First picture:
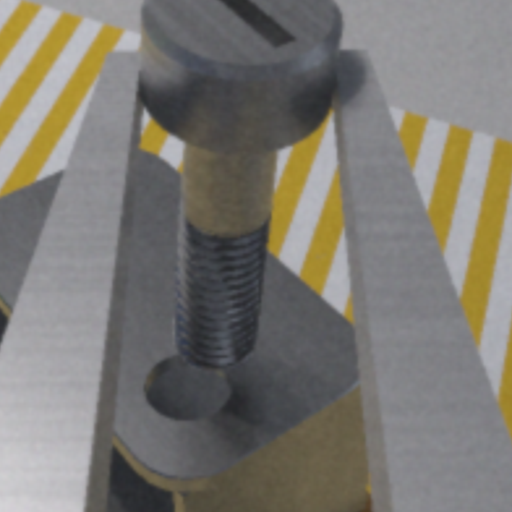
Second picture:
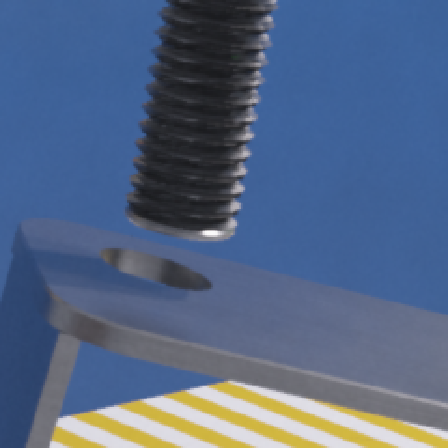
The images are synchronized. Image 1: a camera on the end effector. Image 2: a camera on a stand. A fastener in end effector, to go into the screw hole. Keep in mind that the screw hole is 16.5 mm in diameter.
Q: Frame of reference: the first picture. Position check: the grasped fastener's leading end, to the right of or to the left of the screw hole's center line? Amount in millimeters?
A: right, 5.3 mm

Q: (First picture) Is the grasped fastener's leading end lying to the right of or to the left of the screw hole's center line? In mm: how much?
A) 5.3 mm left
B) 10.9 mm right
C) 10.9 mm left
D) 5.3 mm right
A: D

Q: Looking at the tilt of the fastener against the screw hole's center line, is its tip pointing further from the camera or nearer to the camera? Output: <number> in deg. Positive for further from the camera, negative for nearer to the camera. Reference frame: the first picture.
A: 5

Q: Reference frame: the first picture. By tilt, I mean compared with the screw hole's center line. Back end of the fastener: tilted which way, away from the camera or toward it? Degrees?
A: Toward the camera, 5°

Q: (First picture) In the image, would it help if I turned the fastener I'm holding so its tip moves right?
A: Yes

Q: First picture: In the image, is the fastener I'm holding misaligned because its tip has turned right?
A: No

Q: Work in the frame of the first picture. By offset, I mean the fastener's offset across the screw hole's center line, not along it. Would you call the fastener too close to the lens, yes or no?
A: No

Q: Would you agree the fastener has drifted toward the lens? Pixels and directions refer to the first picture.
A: No
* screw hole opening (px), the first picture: [188, 386]
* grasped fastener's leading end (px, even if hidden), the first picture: [214, 340]
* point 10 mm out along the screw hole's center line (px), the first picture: [186, 348]
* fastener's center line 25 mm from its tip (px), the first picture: [222, 248]
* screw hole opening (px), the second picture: [155, 269]
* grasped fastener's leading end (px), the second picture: [179, 224]
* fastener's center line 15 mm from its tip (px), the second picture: [198, 118]
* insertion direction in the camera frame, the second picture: [-0.29, 0.92, 0.27]
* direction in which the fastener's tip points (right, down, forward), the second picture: [-0.18, 0.93, 0.31]
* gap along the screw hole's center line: 8.3 mm
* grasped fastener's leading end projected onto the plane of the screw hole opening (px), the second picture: [161, 281]
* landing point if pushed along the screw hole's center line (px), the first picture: [215, 371]
